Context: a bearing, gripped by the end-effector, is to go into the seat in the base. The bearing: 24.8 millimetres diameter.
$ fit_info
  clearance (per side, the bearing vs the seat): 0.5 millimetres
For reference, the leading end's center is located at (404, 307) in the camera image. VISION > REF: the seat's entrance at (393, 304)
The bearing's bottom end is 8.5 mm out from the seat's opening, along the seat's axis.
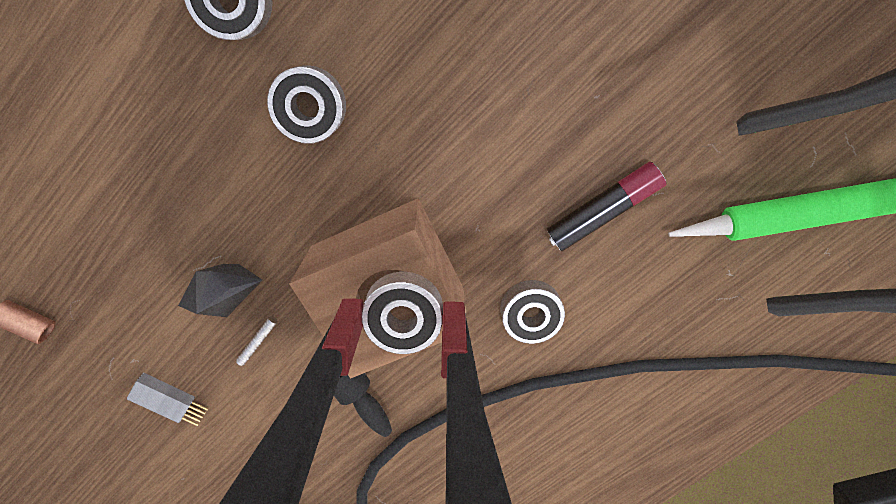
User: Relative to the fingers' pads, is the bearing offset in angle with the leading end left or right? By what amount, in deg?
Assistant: 0°
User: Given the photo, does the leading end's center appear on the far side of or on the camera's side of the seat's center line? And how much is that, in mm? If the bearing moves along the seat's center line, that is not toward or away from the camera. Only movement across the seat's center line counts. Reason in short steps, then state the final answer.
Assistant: Leading end at (404, 307), seat at (393, 304)
Gap along the axis ≈ 8.5 mm
Pushed straight in, it lands at (405, 294)
Its miss has a component of 11.2 px towards the camera
Scale that way ≈ 2.63 px/mm
Offset = 11.2 / 2.63 = 4.3 mm
Answer: 4.3 mm to the camera's side
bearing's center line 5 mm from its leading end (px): (402, 314)
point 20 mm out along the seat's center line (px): (388, 336)
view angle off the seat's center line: 29°
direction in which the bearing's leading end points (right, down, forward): [0.00, -0.37, 0.93]
